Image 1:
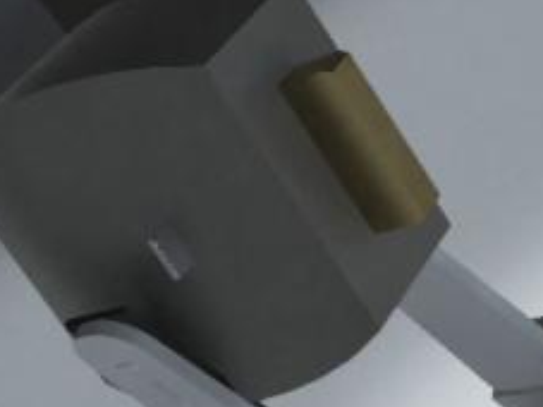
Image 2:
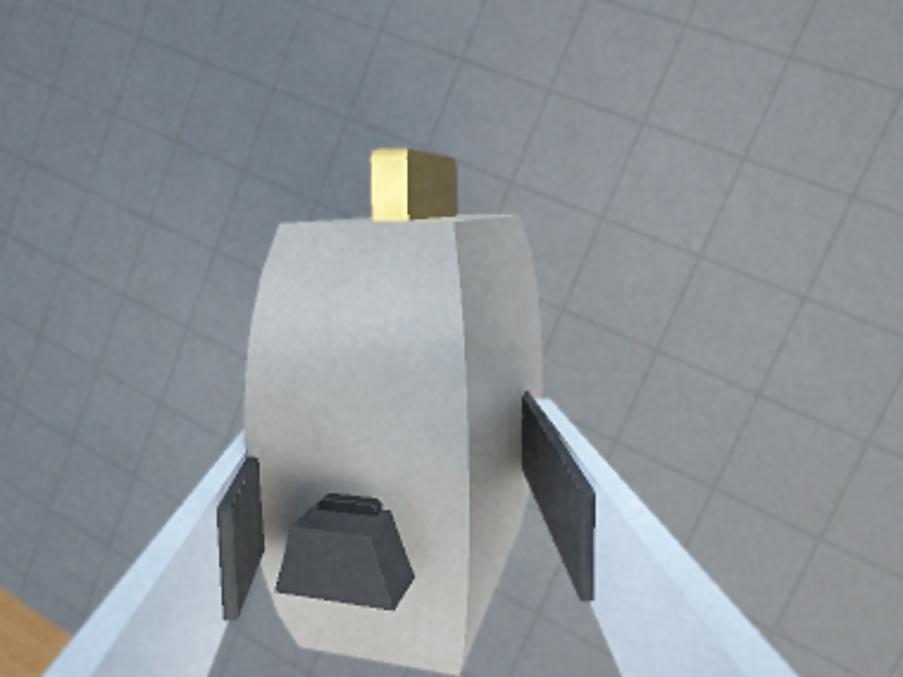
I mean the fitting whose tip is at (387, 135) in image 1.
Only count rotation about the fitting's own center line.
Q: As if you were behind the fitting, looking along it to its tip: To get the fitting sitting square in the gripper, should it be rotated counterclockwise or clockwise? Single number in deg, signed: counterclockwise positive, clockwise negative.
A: -20.0

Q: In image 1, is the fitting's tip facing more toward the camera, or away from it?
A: Toward

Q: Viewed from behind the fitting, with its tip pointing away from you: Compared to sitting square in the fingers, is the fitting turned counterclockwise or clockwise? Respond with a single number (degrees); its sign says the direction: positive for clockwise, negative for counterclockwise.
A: -20.0
